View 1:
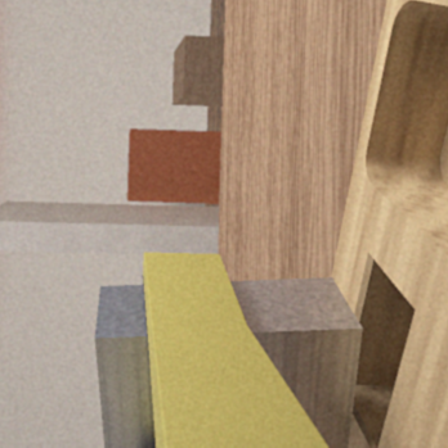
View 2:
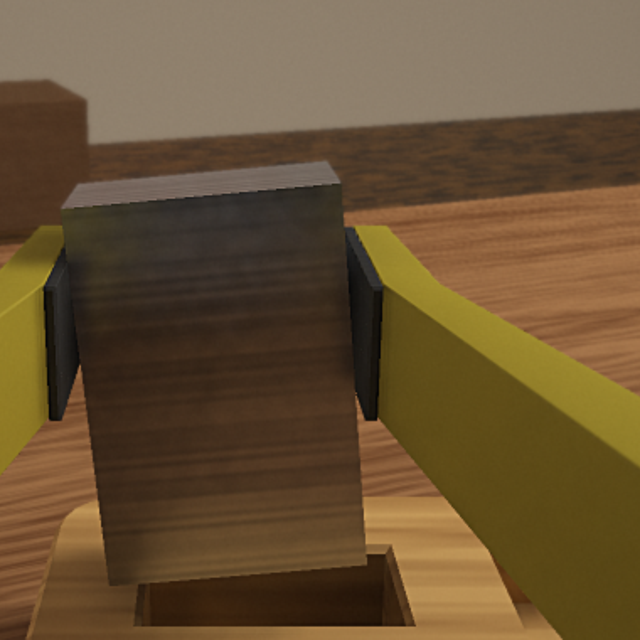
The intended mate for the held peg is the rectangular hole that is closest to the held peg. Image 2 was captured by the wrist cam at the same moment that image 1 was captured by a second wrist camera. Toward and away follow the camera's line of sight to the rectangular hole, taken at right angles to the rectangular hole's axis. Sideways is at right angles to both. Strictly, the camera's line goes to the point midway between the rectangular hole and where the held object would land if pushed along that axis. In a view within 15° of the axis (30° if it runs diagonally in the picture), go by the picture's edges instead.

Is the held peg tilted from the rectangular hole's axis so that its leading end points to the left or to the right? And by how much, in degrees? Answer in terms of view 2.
5° right
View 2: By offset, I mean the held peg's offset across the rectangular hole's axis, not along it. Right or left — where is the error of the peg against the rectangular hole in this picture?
Left
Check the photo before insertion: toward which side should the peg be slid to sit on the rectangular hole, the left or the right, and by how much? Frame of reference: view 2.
The right, 4.8 mm
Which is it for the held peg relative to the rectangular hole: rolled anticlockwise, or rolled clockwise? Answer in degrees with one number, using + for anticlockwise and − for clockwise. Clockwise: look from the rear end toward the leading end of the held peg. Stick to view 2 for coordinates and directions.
0
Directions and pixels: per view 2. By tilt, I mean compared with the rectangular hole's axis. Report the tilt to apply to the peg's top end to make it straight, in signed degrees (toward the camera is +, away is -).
+2°
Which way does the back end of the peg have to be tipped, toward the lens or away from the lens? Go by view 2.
Toward the lens
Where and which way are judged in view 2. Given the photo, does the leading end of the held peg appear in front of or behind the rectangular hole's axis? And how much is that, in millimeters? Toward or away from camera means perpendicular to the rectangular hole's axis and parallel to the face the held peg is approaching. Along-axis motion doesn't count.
0.7 mm behind
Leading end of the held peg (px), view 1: [339, 366]
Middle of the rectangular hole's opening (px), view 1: [371, 352]
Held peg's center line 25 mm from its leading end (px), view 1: [224, 370]
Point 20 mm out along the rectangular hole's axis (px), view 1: [278, 351]
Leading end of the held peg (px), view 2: [236, 542]
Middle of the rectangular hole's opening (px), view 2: [270, 582]
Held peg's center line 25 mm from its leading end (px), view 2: [220, 375]
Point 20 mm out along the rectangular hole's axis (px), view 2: [272, 453]
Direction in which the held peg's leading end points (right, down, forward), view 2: [0.09, 0.97, 0.22]
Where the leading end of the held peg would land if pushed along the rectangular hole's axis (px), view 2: [236, 578]
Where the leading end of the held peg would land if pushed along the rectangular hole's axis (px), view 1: [365, 367]
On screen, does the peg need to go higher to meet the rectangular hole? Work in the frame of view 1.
Yes
